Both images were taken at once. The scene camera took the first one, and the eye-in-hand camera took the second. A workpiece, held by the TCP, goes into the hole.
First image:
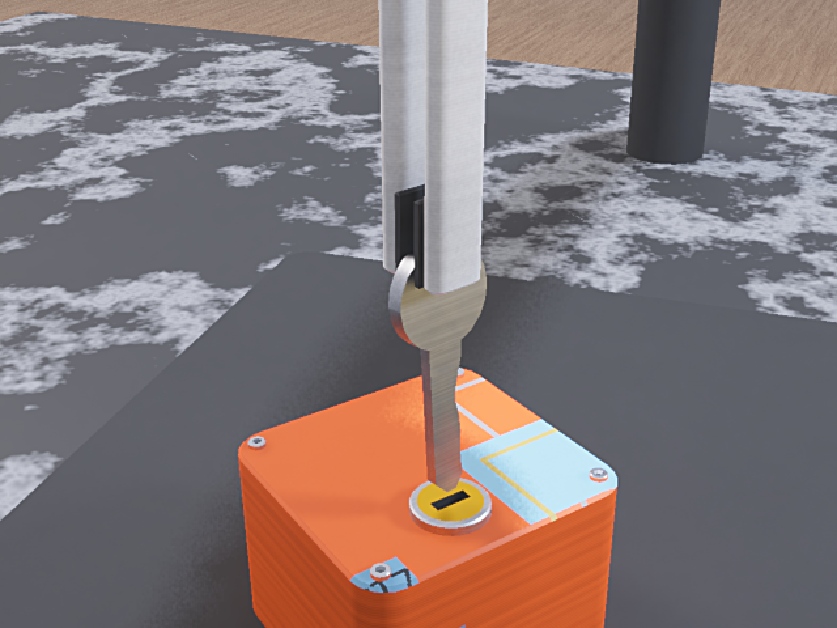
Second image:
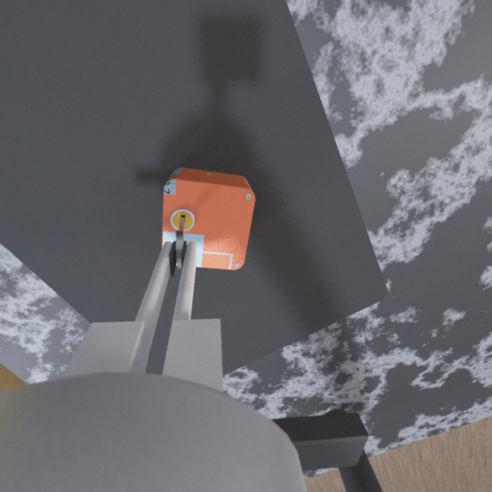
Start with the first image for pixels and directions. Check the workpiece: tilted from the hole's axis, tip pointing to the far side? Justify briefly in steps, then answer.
If it were straight, the workpiece would be seen about 54° from end-on
It's seen about 57° from end-on
Its back end leans 57 - 54 = 3° to the far side, so its tip points to the near side
So: No
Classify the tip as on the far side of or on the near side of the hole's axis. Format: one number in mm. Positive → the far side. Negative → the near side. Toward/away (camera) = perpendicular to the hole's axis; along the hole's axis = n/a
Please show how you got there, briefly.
The first image: tip at [447, 487], hole at [450, 500]
The second image: tip at [182, 221], hole at [182, 220]
Let g be the gap along the axis, d the offset away from the first image's camera, and s the offset to the right in the first image
s ≈ -0.7 mm
In the first image it looks 2.7 mm out along the axis: 0.8 g + 0.6 d = 2.7
In the second image it looks -0.1 mm across the axis (right is positive): 0.91 d - 0.41 s = -0.1
Solving: g = 3.7 mm, d = -0.4 mm
So: -0.4
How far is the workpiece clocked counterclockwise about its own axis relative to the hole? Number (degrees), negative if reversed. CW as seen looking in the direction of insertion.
6
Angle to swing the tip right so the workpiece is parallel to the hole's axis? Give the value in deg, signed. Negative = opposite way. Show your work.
Tip at [447, 487]
30 mm back along its center line: [441, 359]
If it were straight, that would be at [448, 363]
The difference has a component of 6.7 px left
At about 5.04 px/mm, that's 6.7 / 5.04 = 1.3 mm
Its back end leans asin(1.3 / 30) = 2° that way, so its tip points right
So: -2
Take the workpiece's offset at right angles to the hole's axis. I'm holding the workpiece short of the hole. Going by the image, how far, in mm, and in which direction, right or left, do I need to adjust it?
0.7 mm, right
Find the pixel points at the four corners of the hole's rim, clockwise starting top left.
[429, 503], [462, 489], [471, 497], [437, 511]
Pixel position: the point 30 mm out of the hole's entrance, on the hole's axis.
[451, 378]
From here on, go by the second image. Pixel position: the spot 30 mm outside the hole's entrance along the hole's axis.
[177, 237]
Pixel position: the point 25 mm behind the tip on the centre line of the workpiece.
[181, 235]
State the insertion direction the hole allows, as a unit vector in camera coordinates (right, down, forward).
[-0.10, -0.44, 0.89]
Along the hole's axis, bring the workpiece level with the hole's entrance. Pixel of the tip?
[182, 219]
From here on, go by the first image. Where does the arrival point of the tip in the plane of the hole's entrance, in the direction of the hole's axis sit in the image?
[447, 501]
